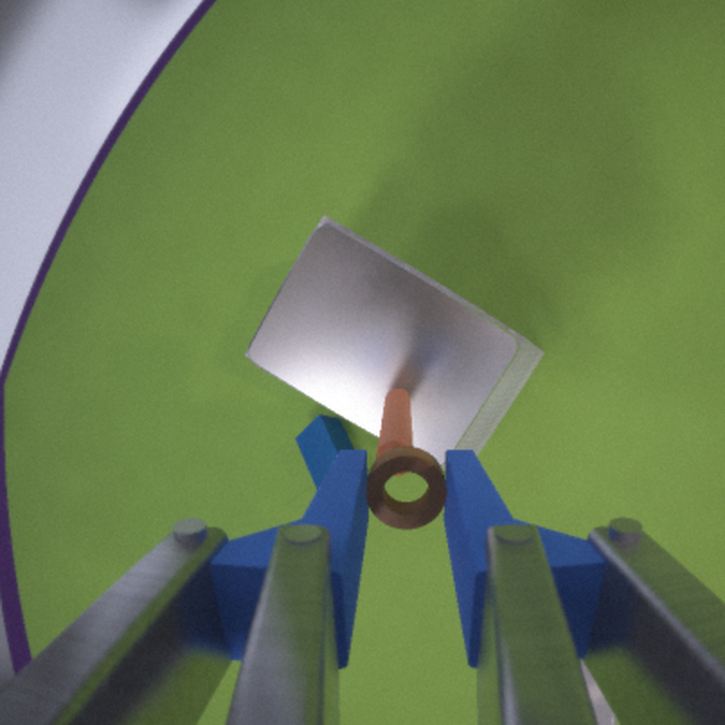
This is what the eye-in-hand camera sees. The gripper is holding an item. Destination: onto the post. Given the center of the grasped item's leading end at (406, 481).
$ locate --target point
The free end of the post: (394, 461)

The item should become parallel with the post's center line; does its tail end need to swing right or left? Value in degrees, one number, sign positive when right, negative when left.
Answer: 0.0
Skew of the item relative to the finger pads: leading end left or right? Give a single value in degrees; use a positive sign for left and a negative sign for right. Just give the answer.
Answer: 0.0
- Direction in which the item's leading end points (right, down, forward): [0.00, -0.19, 0.98]
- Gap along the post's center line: 10 mm
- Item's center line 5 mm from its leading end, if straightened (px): (406, 491)
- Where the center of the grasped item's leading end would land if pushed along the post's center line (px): (405, 464)
